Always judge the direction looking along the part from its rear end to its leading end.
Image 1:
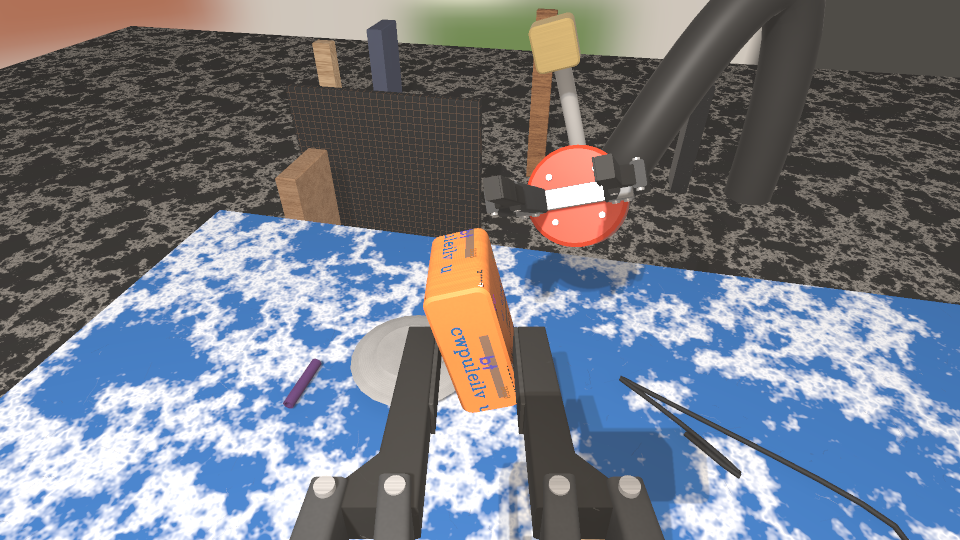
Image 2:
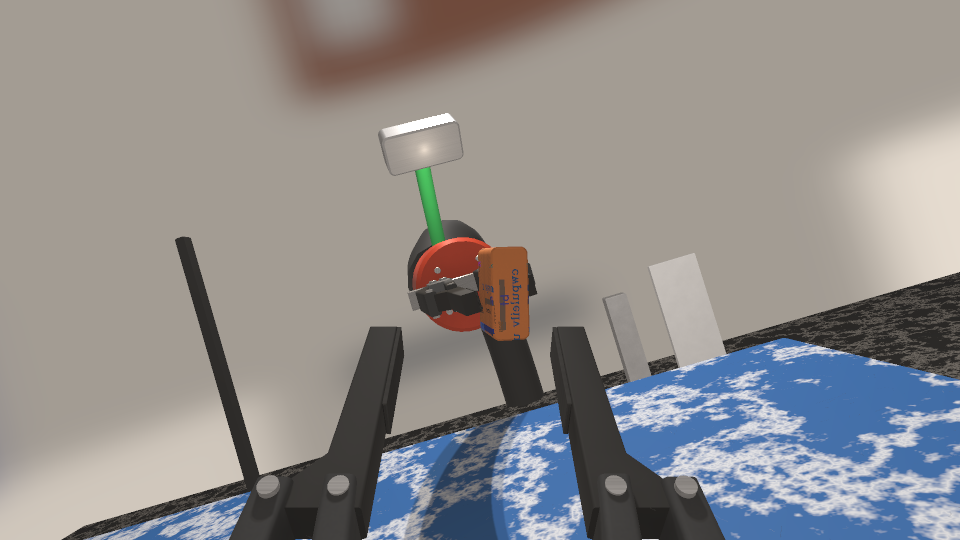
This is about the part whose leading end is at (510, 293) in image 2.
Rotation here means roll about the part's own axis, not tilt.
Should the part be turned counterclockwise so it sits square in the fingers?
no

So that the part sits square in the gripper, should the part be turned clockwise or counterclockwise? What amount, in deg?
clockwise, 15 degrees
